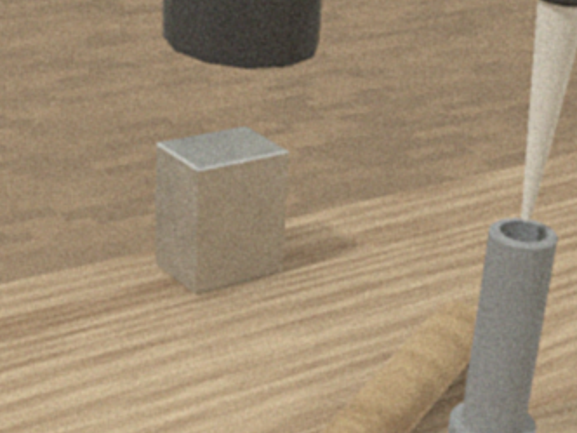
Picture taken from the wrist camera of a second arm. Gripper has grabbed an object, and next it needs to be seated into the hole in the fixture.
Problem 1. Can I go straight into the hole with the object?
Yes. It's lined up and straight, so slide it straight in.
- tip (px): (526, 218)
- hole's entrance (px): (523, 231)
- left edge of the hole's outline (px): (499, 227)
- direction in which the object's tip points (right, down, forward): [-0.12, 0.81, 0.58]
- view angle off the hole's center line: 66 degrees
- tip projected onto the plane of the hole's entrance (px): (524, 231)
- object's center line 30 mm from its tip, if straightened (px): (556, 31)
